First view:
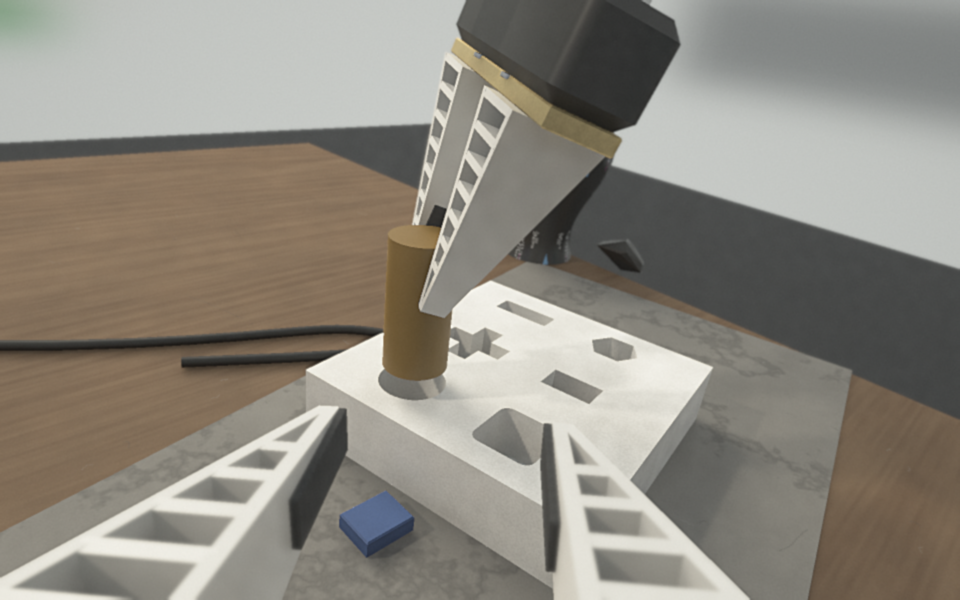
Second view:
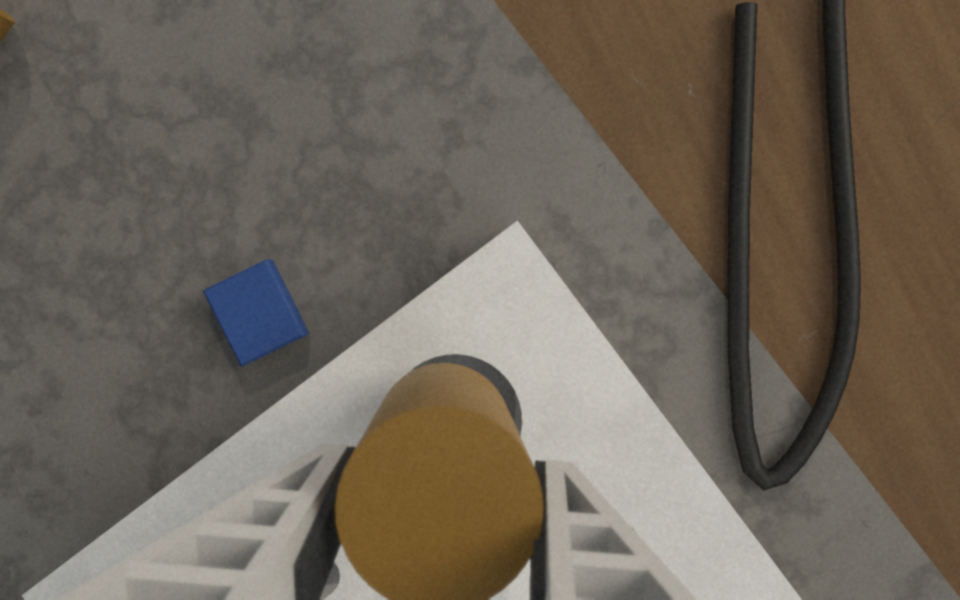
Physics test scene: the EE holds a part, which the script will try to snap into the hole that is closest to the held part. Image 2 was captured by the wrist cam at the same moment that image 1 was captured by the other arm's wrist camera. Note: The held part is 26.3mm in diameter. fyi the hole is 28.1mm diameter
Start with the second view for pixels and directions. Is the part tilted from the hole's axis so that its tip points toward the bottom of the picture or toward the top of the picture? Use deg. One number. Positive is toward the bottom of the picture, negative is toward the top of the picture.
+0.7
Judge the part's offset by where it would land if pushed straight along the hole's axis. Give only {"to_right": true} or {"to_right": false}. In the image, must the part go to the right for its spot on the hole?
{"to_right": true}
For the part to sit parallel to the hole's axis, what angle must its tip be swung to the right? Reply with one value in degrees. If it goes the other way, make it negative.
+1.3
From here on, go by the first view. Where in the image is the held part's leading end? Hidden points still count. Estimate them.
[414, 363]
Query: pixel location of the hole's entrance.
[412, 380]
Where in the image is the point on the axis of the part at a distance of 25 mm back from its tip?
[418, 307]
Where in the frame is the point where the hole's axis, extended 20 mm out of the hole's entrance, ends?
[416, 338]
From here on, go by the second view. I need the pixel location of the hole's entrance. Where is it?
[454, 421]
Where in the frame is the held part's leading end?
[443, 430]
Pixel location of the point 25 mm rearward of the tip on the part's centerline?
[442, 458]
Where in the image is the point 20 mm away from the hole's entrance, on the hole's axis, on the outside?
[452, 442]
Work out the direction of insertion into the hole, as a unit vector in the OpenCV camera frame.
[-0.01, -0.03, 1.00]
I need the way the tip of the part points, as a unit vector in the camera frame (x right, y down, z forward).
[-0.04, -0.02, 1.00]
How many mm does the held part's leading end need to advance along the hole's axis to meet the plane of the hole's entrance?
9.6 mm
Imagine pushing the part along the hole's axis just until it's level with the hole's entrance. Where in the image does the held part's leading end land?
[444, 420]
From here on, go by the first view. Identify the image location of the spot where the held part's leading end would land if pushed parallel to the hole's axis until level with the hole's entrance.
[413, 383]
